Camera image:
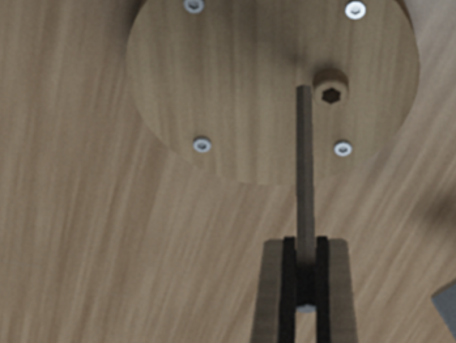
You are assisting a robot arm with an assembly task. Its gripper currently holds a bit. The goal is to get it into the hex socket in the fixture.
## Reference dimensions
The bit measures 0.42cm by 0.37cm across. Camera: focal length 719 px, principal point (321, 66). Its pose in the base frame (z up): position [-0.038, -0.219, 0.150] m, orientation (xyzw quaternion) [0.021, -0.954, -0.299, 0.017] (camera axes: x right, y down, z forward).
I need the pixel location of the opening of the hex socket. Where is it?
(331, 95)
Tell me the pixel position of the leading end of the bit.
(303, 88)
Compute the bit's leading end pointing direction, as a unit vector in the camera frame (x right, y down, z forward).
[-0.03, -0.80, 0.59]
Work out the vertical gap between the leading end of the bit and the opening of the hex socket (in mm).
1.9
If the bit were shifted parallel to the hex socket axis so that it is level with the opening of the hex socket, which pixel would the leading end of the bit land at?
(303, 83)
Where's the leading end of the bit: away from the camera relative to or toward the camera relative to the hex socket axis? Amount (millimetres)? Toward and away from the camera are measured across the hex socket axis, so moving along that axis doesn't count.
3.8 mm toward
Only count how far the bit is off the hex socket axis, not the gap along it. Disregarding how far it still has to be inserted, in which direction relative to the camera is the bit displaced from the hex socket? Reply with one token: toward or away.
toward
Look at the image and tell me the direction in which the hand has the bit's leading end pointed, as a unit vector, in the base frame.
[0.02, -0.32, -0.95]
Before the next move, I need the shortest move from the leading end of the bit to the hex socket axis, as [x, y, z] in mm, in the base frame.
[-6.6, 3.3, 0.0]
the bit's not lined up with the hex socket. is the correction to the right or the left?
to the right
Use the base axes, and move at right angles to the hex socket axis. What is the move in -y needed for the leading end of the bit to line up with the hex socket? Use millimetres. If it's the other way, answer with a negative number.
-3.3
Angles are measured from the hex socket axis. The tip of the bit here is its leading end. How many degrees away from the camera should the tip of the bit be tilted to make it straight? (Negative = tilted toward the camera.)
19°
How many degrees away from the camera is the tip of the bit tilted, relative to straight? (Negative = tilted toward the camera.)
-19°
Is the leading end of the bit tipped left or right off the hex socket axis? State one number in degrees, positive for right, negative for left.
0
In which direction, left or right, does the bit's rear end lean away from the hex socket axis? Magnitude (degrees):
0 deg
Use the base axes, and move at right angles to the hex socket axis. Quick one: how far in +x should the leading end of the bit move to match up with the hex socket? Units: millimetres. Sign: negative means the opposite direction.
-6.6
